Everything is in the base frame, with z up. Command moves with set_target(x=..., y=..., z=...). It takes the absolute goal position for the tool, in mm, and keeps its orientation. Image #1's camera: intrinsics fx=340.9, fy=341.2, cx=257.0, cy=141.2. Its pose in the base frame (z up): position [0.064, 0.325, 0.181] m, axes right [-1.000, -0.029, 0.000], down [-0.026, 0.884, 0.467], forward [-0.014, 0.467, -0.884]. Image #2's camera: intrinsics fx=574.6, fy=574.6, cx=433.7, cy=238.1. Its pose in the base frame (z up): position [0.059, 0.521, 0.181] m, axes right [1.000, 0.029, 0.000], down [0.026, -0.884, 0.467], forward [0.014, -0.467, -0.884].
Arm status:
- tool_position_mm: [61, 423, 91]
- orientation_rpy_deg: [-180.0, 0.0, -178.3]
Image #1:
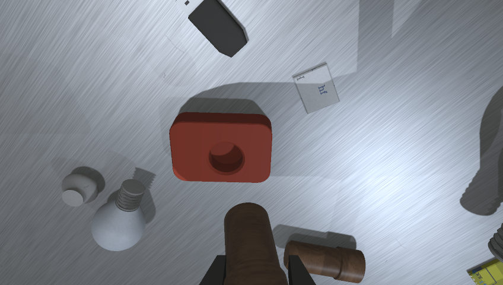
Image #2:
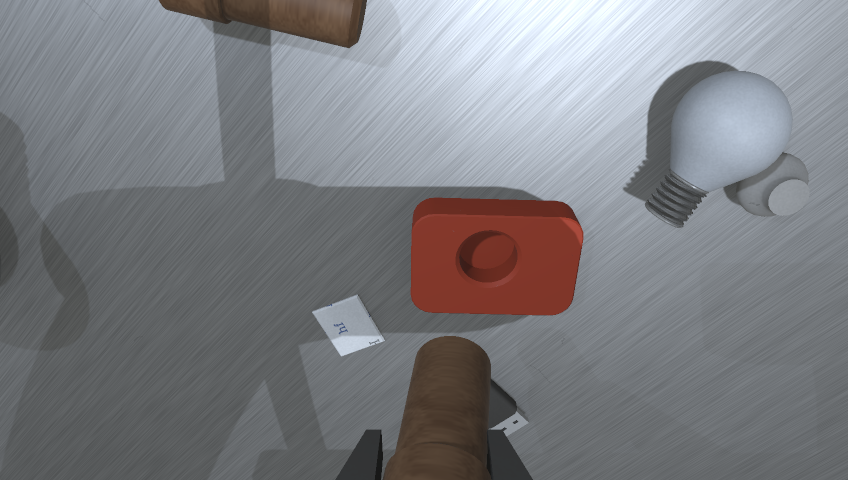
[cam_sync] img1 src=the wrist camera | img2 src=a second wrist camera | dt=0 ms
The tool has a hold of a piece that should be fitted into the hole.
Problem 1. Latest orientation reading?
[-180.0, 0.0, -178.3]
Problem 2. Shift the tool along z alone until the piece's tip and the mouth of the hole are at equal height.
set_target(x=61, y=423, z=40)
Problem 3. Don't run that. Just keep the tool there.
set_target(x=61, y=423, z=91)
